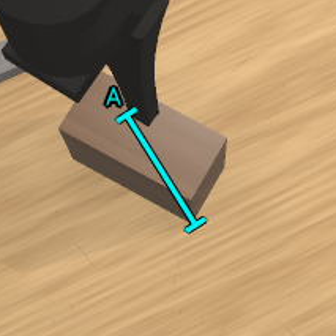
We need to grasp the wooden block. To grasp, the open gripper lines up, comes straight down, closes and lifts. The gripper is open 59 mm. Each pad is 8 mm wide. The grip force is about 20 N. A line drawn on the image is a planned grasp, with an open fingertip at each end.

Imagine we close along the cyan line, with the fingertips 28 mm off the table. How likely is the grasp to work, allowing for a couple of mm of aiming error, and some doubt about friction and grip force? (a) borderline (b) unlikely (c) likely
b
